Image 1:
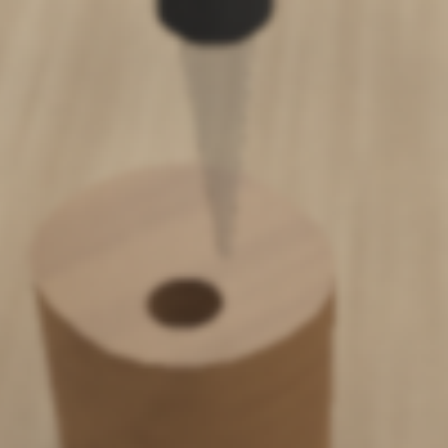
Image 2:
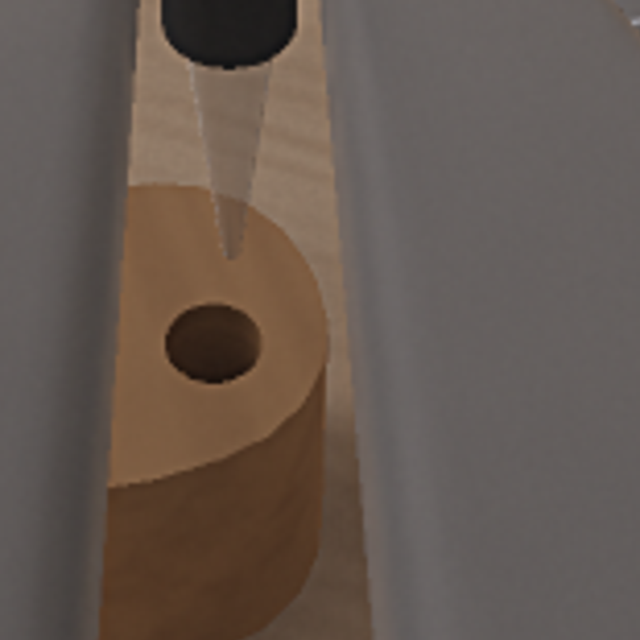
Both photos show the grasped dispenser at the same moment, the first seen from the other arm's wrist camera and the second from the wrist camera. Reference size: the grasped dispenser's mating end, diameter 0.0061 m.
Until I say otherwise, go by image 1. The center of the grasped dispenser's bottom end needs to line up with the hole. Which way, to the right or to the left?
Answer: left
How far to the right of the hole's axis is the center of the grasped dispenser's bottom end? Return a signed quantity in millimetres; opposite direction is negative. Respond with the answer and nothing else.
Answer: 3.7
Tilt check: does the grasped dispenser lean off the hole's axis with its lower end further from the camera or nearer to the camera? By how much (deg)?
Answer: 0°
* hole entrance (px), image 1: (184, 302)
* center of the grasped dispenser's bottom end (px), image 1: (224, 253)
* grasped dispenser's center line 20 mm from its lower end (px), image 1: (216, 45)
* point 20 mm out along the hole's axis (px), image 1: (171, 108)
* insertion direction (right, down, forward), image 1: [0.02, 0.68, 0.73]
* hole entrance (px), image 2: (213, 342)
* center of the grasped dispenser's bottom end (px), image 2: (231, 253)
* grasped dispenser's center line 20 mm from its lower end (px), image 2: (229, 52)
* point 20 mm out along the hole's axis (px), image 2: (210, 150)
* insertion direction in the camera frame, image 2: [0.02, 0.78, 0.62]
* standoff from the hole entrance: 5.6 mm
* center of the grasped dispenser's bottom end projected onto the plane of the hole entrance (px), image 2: (232, 303)
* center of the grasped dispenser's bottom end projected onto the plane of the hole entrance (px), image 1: (226, 304)
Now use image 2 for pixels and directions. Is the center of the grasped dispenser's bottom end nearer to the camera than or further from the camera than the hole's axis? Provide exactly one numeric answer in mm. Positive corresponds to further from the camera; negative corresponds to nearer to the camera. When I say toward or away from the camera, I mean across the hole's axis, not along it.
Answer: 3.4
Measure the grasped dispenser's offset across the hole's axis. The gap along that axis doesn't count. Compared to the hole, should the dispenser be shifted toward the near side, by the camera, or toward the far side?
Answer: Toward the near side, 3.4 mm.
